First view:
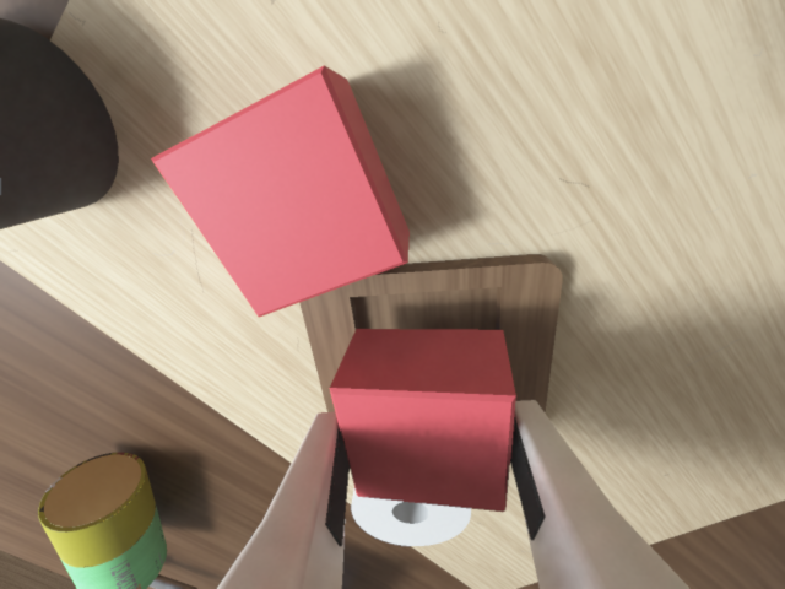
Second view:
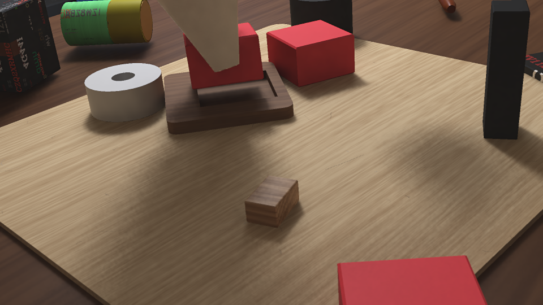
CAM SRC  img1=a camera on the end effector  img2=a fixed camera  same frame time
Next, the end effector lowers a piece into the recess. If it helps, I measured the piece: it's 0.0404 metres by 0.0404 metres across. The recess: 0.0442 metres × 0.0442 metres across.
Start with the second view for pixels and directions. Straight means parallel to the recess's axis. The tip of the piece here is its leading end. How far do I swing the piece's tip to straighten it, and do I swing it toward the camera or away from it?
6°, away from the camera
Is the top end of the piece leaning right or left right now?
Left
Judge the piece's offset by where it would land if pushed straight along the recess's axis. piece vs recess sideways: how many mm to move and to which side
5 mm, right
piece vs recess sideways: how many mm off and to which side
5 mm, left
